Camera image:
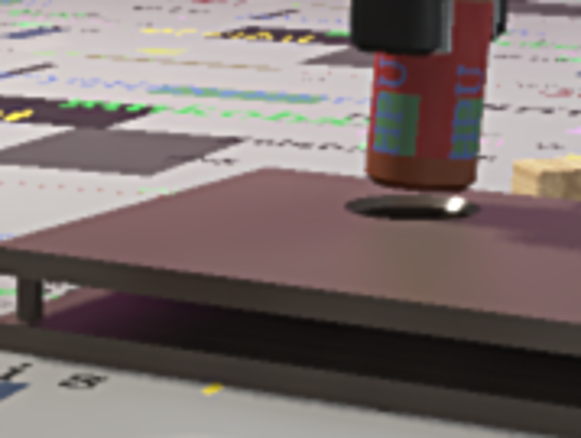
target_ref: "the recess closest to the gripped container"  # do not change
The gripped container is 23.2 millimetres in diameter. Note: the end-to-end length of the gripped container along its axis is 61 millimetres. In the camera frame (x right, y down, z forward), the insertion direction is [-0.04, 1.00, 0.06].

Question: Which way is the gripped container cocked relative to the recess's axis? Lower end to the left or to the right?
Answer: Left

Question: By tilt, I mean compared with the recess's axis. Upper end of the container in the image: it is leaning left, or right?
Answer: right

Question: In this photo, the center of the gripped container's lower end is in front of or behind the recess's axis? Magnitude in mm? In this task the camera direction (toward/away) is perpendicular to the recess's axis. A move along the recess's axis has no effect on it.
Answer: Can't tell exactly from this view: somewhere between 5 mm in front and 10 mm behind. I'd look again from closer, or from another side.
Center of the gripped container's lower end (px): (419, 185)
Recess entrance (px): (413, 207)
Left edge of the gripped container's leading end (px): (373, 181)
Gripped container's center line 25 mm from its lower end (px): (431, 64)
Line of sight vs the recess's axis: 79°
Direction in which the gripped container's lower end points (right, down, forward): [-0.10, 1.00, 0.02]
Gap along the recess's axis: 5 mm
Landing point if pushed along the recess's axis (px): (418, 208)
